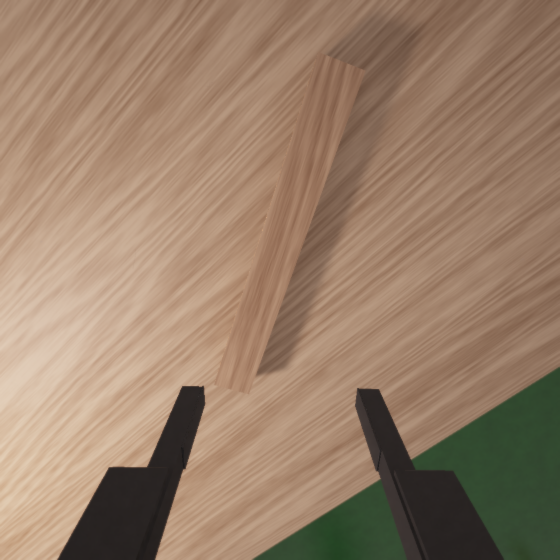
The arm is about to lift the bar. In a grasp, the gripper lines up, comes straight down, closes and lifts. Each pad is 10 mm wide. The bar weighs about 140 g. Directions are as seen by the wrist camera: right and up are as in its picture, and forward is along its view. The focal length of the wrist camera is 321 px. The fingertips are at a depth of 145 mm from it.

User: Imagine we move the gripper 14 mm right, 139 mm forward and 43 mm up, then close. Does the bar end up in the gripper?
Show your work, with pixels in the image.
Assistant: Open fingertips: (257, 290) and (334, 291)
Their height above the table: 8 mm
Way in: a finger hits the bar at (256, 302).
Answer: No.
